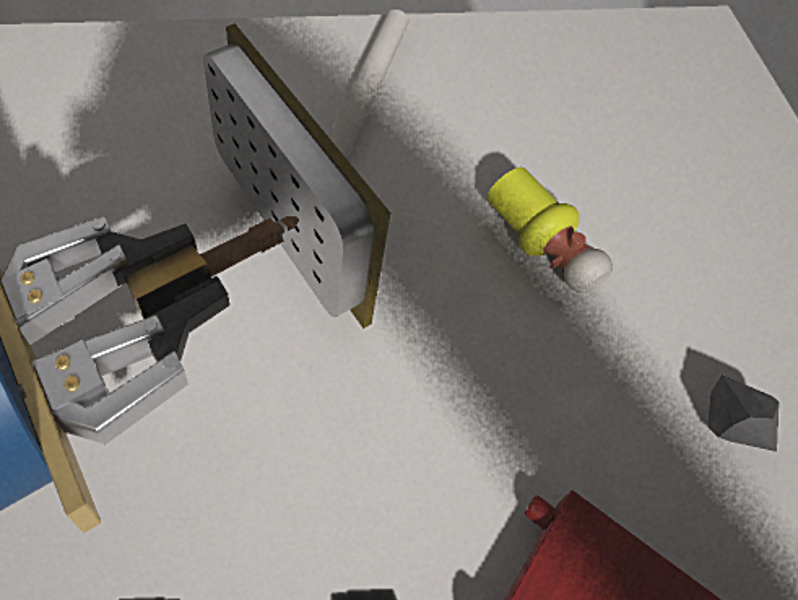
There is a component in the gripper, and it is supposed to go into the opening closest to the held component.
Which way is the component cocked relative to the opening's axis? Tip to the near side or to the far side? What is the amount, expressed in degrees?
0°

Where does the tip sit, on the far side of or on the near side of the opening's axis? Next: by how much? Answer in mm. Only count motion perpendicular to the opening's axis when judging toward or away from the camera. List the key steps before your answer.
Tip at (297, 219), opening at (319, 214)
Gap along the axis ≈ 7.8 mm
Pushed straight in, it lands at (315, 210)
Its miss has a component of 1.6 px to the far side
Scale that way ≈ 0.83 px/mm
Offset = 1.6 / 0.83 = 1.9 mm
So: 1.9 mm to the far side
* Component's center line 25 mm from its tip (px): (239, 248)
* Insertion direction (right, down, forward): [0.86, -0.40, 0.33]
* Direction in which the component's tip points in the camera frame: [0.86, -0.40, 0.33]
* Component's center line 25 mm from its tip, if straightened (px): (239, 248)
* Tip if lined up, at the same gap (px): (301, 223)
